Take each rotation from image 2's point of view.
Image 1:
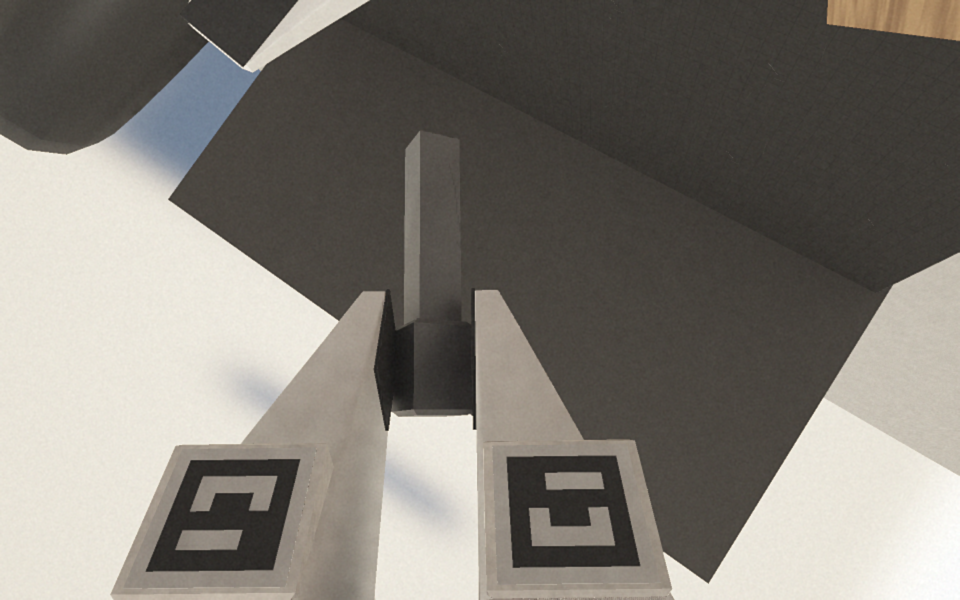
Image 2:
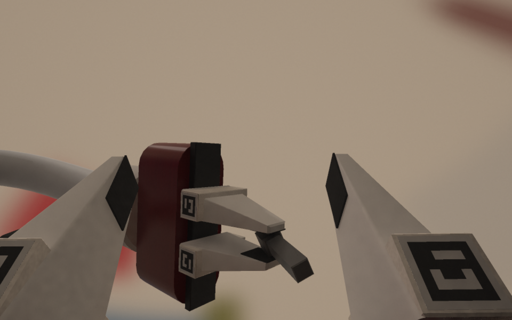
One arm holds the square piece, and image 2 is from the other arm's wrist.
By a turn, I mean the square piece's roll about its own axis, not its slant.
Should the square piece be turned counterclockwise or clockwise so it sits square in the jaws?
Clockwise
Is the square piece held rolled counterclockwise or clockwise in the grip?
Counterclockwise
